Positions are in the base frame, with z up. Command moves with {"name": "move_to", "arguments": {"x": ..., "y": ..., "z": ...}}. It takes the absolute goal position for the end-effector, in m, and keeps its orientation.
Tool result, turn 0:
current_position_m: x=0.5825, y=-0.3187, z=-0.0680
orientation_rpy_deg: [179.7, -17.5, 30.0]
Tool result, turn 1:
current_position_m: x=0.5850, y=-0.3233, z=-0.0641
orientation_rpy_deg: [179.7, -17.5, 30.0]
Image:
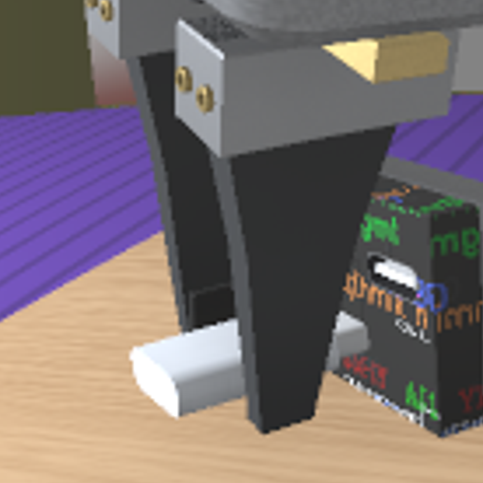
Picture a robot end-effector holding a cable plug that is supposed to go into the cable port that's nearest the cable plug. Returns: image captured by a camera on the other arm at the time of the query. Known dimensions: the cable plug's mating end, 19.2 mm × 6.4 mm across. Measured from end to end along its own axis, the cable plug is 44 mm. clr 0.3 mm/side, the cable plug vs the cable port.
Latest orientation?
[179.7, -17.5, 30.0]
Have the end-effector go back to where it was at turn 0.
{"name": "move_to", "arguments": {"x": 0.5825, "y": -0.3187, "z": -0.0680}}
